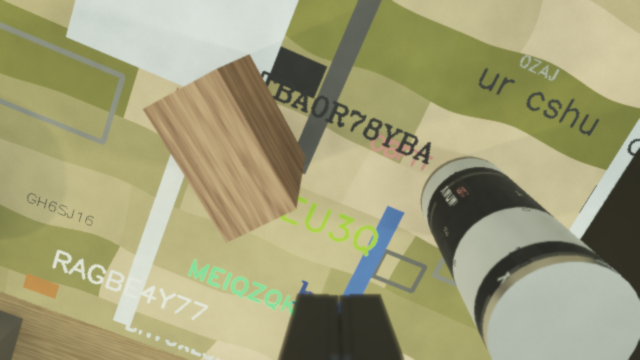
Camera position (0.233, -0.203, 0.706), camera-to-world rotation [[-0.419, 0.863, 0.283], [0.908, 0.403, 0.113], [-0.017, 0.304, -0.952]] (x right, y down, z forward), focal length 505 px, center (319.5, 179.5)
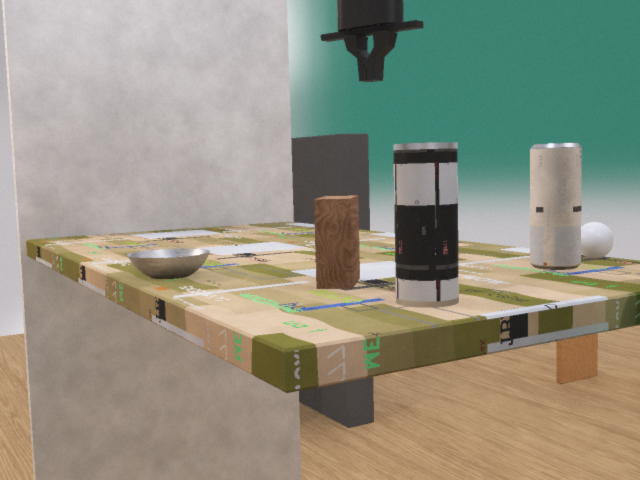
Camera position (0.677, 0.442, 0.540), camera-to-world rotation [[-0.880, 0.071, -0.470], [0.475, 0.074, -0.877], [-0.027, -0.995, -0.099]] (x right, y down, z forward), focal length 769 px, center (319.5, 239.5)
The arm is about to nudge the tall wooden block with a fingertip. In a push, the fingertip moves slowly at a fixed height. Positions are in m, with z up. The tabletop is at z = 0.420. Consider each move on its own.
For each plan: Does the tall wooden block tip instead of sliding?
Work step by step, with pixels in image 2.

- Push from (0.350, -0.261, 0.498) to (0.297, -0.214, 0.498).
Center of mass: (338, 240)
Path: (274, 206) to (343, 205)
The push is 0.078 m up, and the edge of the base is 0.017 m past the center of mass.
Tipping takes table friction over about 0.2, and most tables have more.
Answer: Yes.

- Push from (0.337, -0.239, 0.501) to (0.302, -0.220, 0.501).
Center of mass: (338, 240)
Path: (296, 203) to (336, 202)
The push is 0.081 m up, and the edge of the base is 0.018 m past the center of mass.
Tipping takes table friction over about 0.2, and most tables have more.
Answer: Yes.
